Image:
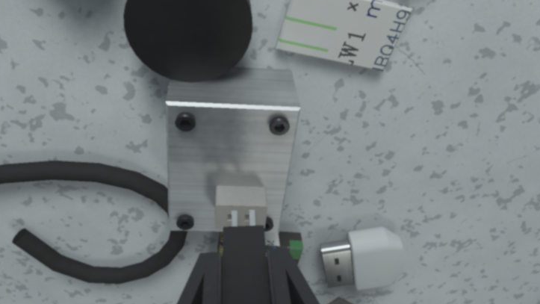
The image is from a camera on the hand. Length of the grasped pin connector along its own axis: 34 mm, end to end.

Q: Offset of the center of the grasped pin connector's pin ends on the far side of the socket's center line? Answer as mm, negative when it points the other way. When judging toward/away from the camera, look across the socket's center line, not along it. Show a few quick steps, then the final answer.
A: Tip at (243, 212), socket at (240, 217)
Gap along the axis ≈ 1.9 mm
Pushed straight in, it lands at (242, 207)
Its miss has a component of 10.8 px towards the camera
Scale that way ≈ 2.35 px/mm
Offset = 10.8 / 2.35 = 4.6 mm
Answer: -4.6
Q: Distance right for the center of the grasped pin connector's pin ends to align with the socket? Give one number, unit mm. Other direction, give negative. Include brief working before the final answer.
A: Tip at (243, 212), socket at (240, 217)
Gap along the axis ≈ 1.9 mm
Pushed straight in, it lands at (242, 207)
Its miss has a component of 2.7 px right
Scale that way ≈ 3.37 px/mm
Offset = 2.7 / 3.37 = 0.8 mm
Answer: -0.8
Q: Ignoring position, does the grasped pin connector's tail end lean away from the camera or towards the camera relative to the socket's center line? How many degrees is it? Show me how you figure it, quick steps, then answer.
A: If it were straight, the grasped pin connector would be seen about 47° from end-on
It's seen about 50° from end-on
Its tail end leans 50 - 47 = 3° away from the camera, so its tip points towards the camera
Answer: 3° away
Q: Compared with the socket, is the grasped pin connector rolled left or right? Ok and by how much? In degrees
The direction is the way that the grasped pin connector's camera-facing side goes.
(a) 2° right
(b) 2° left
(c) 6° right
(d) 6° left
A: d
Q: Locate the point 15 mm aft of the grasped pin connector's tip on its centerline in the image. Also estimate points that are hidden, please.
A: (244, 256)
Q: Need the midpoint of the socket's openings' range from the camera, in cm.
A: 13.7 cm
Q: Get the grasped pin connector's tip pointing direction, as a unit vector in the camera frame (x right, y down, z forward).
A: [-0.03, -0.60, 0.80]
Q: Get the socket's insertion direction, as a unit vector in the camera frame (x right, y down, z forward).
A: [-0.03, -0.55, 0.83]
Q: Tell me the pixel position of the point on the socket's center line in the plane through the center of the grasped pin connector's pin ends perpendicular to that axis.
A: (240, 222)
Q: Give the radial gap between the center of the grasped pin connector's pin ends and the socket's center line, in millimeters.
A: 4.6
